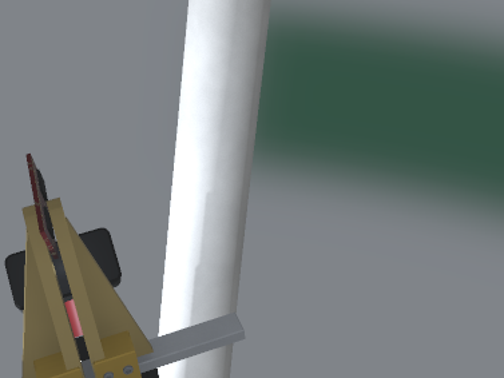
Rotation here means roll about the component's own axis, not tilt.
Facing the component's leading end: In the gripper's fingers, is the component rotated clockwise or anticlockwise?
clockwise
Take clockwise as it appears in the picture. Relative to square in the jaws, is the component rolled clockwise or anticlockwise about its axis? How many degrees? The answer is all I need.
4° clockwise
